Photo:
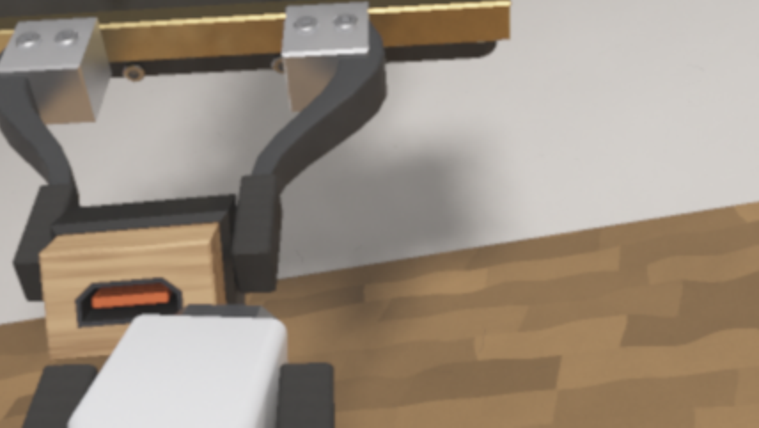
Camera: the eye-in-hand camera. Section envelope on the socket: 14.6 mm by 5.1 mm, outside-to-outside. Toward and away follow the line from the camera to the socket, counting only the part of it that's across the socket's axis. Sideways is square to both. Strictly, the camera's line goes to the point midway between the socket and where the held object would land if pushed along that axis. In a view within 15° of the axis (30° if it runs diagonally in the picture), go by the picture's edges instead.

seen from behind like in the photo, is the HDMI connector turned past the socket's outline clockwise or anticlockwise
clockwise
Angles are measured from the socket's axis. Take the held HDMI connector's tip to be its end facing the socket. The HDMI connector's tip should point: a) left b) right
a
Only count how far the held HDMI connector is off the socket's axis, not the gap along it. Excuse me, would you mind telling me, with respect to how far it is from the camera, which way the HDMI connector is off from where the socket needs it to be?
Too near the camera
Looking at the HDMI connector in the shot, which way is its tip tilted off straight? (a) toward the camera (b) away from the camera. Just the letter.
a
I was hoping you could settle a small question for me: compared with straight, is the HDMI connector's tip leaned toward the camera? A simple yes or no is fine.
Yes
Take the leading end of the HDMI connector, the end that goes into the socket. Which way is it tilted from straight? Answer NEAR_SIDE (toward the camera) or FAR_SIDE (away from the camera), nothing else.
NEAR_SIDE
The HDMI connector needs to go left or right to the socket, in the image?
Left
